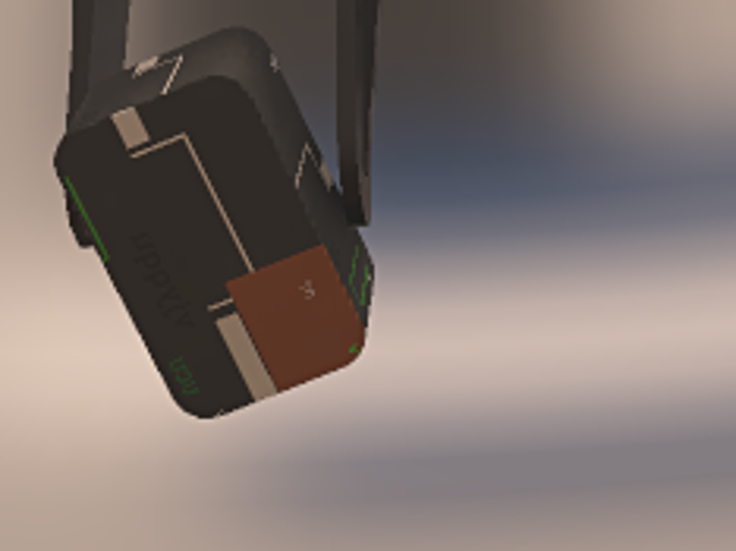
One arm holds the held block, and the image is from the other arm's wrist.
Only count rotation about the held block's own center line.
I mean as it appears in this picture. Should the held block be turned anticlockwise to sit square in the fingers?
no
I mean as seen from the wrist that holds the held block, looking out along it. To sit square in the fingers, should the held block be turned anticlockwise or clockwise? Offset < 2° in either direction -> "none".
anticlockwise
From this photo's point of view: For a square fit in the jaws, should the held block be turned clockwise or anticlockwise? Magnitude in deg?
19° clockwise
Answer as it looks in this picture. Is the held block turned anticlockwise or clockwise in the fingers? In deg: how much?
19° anticlockwise
